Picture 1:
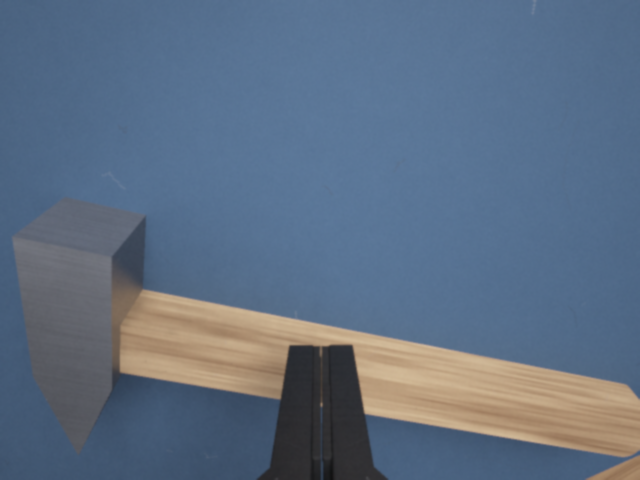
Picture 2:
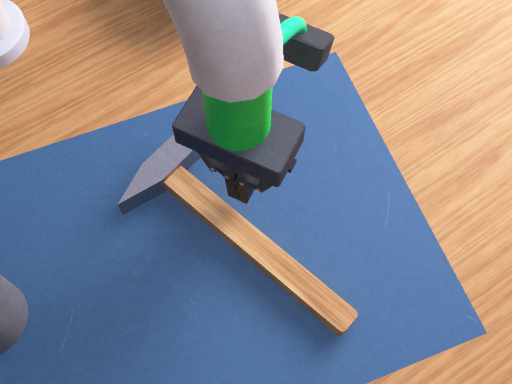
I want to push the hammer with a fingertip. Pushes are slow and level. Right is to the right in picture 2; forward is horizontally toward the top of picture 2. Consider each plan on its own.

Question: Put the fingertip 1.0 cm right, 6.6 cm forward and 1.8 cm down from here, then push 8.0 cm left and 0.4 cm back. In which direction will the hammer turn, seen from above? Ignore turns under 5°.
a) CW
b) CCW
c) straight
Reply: b

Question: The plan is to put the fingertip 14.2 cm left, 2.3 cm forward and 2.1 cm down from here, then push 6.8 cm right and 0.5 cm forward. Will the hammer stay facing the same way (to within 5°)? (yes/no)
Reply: yes

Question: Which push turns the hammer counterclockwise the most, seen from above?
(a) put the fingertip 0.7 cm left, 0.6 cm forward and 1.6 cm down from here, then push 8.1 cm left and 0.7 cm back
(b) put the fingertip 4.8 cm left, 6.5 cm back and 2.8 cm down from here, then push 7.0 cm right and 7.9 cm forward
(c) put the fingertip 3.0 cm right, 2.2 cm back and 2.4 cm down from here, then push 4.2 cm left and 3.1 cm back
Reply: (b)

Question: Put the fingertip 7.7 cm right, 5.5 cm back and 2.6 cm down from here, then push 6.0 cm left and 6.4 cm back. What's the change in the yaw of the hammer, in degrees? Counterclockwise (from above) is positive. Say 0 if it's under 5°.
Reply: -25

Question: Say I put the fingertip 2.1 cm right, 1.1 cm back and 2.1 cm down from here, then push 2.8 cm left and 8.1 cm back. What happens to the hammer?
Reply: It slides, and turns clockwise by about 30° (seen from above).

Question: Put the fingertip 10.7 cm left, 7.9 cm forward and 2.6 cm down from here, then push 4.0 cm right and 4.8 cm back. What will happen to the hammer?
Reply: It slides along with almost no turn.

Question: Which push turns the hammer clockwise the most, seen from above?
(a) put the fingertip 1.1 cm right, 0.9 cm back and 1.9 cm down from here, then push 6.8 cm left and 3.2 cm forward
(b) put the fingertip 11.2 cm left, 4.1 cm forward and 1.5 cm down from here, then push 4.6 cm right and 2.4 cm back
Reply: (a)

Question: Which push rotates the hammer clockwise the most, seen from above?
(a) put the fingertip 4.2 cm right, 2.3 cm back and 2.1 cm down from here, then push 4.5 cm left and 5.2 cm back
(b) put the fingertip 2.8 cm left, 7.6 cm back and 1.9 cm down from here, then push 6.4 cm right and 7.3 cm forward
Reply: (a)
